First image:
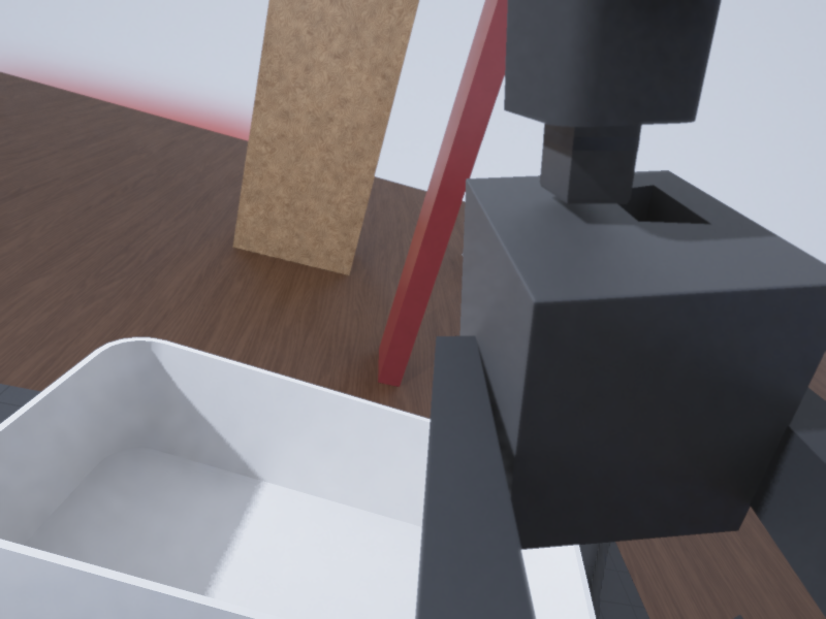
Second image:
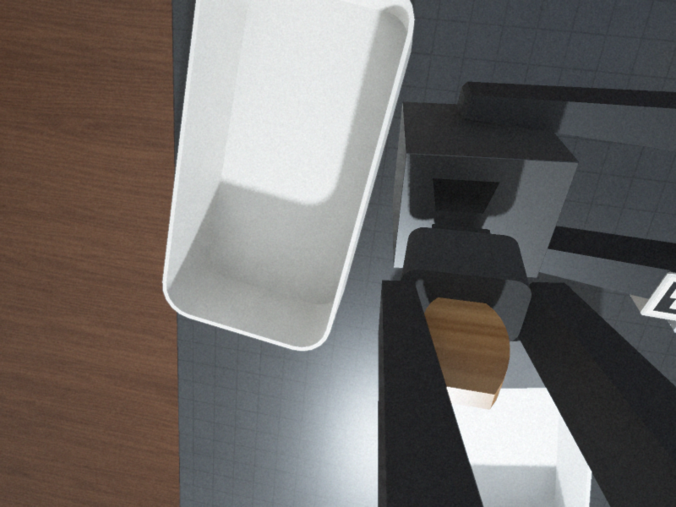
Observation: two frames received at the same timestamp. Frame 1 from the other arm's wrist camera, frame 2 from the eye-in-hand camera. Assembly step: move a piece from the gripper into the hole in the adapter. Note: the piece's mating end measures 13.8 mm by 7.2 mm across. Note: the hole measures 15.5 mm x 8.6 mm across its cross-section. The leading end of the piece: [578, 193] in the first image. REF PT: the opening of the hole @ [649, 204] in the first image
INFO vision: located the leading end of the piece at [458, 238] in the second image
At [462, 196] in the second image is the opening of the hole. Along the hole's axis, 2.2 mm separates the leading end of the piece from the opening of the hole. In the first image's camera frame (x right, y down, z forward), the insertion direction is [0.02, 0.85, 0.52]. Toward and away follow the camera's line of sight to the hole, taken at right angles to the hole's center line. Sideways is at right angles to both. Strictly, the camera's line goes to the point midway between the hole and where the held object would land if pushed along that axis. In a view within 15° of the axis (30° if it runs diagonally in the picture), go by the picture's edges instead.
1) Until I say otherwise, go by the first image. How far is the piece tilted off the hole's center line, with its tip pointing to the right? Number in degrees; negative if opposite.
3
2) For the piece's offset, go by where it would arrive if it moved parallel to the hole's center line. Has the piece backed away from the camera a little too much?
No
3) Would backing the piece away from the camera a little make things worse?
No
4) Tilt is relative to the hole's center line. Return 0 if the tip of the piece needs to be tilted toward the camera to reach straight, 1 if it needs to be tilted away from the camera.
1
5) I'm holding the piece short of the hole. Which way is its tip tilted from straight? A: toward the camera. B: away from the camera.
A
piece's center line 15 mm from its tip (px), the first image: [592, 68]
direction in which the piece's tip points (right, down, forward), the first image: [0.02, 0.90, 0.43]
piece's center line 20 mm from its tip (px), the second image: [459, 289]
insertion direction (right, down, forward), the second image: [0.10, -0.58, 0.81]
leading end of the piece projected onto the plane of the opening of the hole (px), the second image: [457, 233]
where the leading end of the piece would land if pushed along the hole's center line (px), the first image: [576, 209]
